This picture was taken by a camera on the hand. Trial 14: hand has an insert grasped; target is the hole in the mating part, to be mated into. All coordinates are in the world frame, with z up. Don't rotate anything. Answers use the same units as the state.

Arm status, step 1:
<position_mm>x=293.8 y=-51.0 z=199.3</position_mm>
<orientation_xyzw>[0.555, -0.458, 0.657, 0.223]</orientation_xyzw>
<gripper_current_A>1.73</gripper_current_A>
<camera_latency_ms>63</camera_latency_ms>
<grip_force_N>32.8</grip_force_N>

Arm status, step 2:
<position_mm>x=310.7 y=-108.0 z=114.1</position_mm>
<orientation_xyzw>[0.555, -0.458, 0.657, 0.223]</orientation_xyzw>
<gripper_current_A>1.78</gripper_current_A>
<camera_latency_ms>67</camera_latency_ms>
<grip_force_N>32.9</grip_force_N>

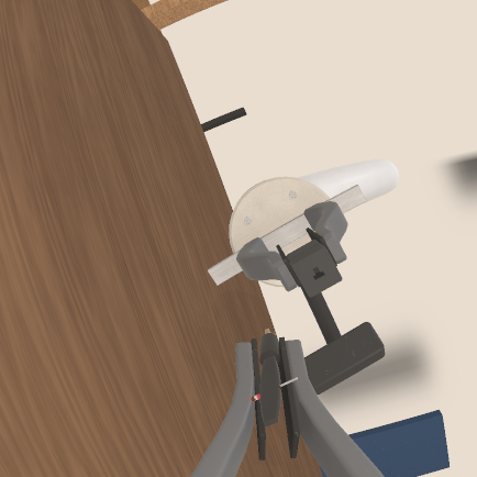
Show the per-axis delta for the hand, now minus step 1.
x=16.9 y=-57.0 z=-85.2
